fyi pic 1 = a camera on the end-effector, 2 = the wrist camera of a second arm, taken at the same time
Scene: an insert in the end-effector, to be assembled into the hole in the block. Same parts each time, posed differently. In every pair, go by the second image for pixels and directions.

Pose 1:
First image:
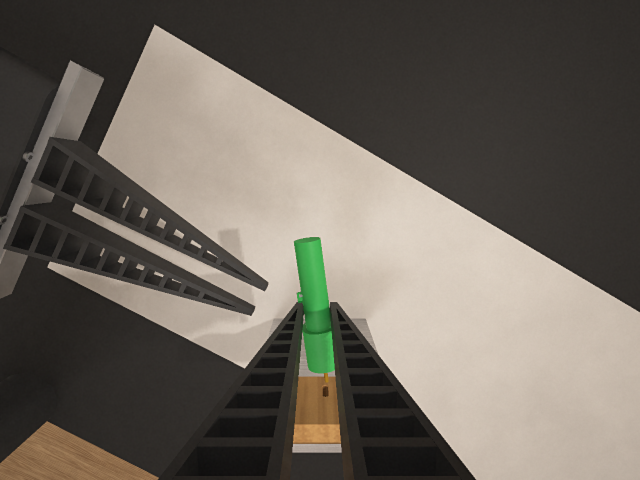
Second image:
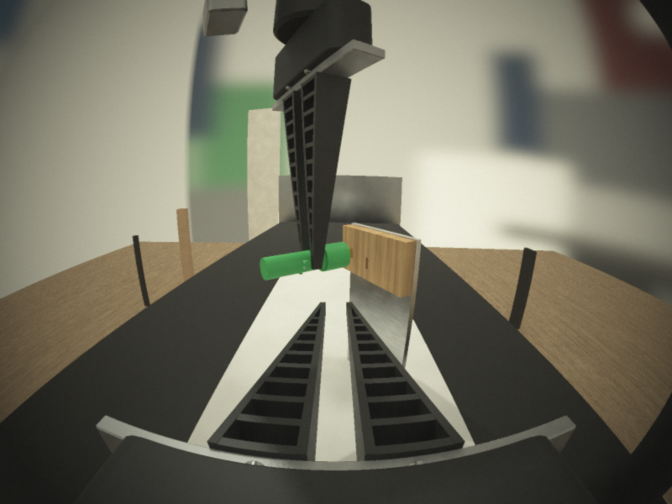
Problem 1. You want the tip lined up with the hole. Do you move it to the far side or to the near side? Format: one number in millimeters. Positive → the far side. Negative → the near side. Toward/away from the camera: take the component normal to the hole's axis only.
3.2
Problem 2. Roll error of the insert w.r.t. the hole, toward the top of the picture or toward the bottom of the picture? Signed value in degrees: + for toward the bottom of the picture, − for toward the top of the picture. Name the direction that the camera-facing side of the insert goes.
-3

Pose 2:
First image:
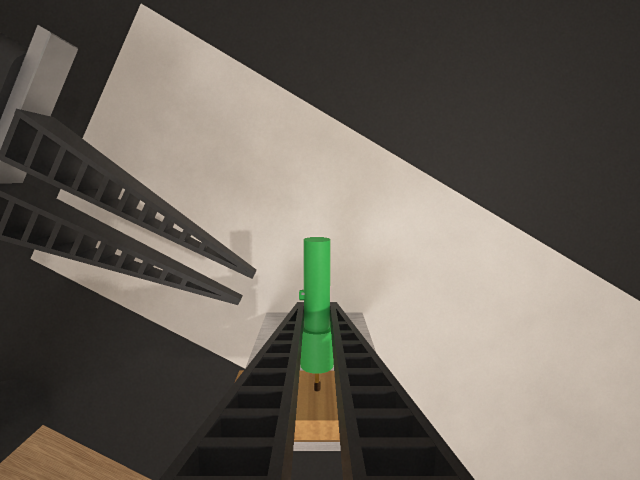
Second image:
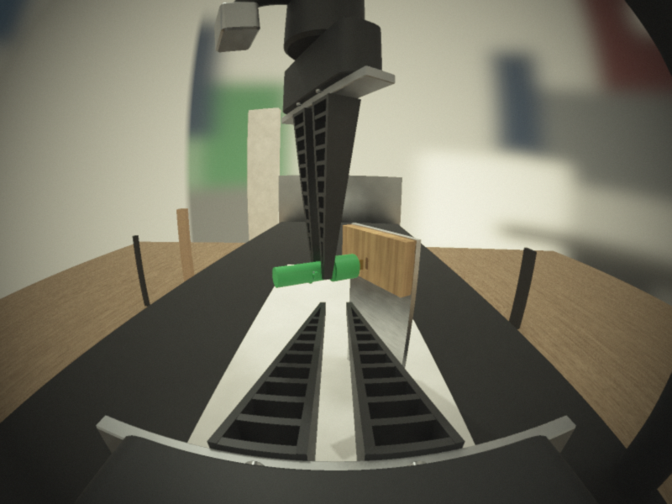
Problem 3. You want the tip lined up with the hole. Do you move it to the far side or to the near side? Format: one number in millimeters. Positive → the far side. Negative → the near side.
0.0
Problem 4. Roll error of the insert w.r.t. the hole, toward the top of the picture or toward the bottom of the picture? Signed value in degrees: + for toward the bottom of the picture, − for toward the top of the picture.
0

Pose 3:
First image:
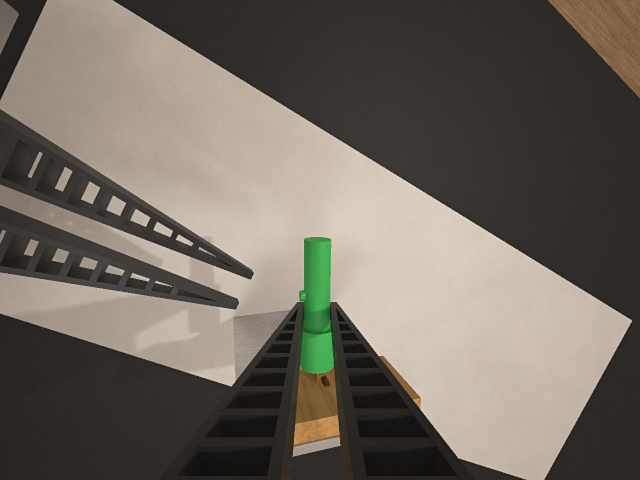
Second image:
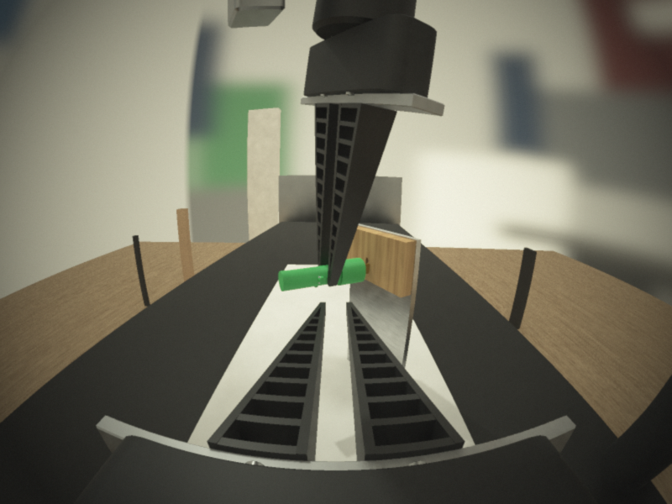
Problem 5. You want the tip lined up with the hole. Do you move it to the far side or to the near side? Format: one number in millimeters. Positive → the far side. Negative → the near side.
2.5
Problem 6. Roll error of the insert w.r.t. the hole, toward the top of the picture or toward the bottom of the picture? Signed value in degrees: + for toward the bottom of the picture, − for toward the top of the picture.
5

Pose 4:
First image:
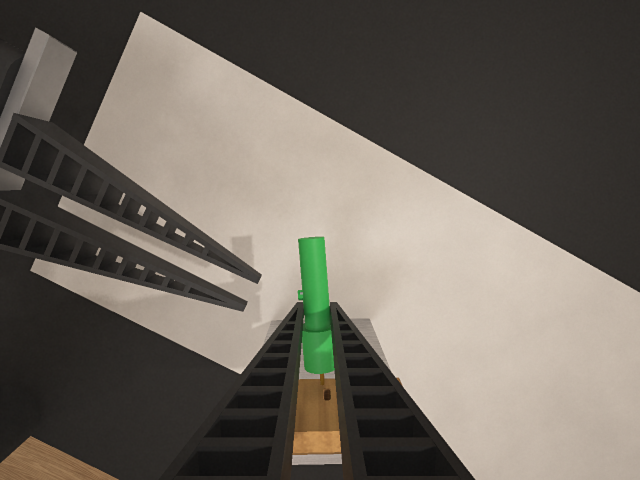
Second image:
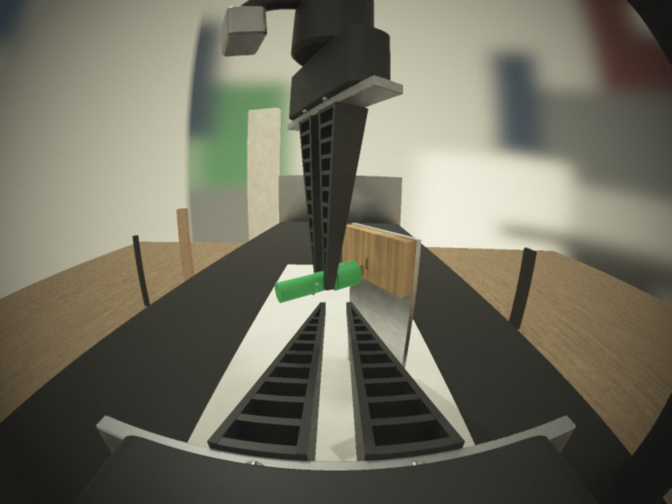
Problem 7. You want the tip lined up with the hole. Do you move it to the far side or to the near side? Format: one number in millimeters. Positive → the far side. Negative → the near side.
0.5
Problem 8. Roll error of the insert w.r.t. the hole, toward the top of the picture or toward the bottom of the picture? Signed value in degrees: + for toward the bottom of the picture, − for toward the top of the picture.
0

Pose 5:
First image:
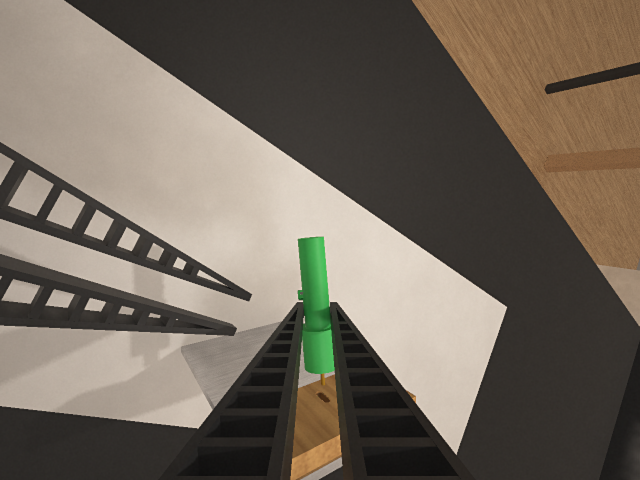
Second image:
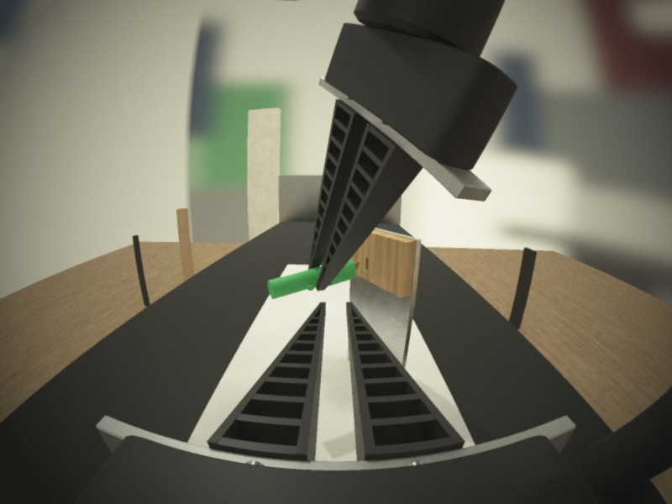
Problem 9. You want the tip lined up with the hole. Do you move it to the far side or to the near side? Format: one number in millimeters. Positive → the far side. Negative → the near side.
-0.1
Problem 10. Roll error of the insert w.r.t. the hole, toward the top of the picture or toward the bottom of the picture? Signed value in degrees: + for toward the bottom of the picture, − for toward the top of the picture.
31

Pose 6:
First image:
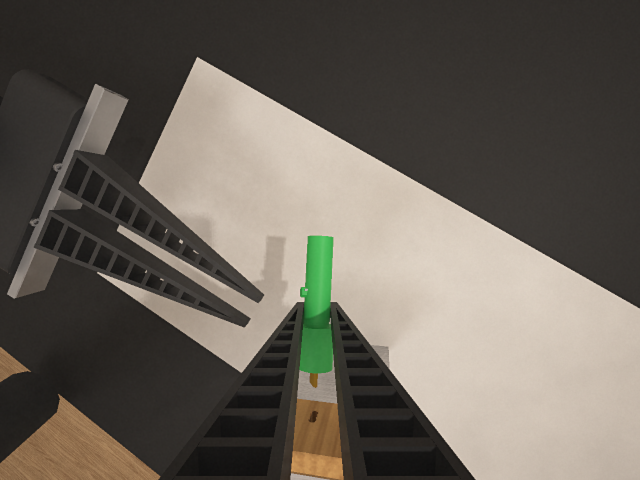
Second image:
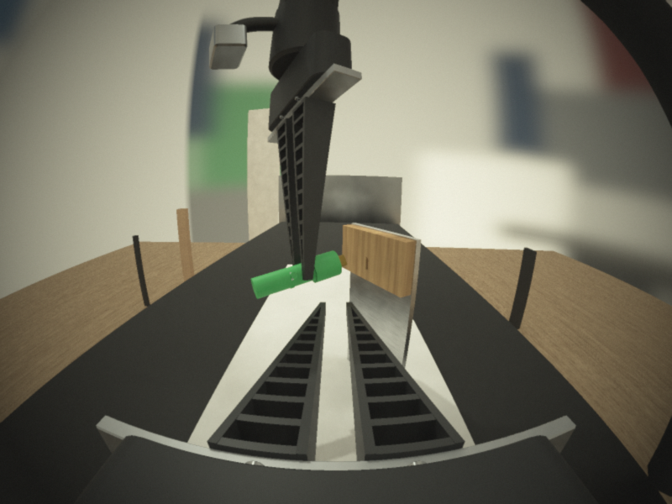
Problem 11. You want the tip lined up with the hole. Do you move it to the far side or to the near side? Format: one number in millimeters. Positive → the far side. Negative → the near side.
1.3
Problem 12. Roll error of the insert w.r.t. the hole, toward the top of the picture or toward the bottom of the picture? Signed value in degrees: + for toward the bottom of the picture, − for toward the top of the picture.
-27
